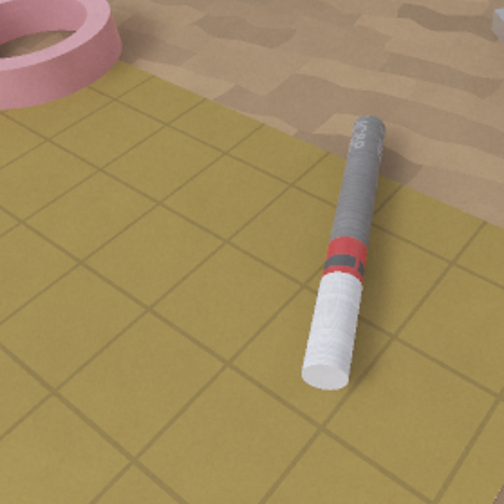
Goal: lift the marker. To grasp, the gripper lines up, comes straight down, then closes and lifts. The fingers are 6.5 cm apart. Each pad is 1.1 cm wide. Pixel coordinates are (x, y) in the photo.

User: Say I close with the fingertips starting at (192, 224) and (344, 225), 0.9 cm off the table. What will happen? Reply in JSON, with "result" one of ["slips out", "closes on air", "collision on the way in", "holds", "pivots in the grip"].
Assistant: {"result": "collision on the way in"}
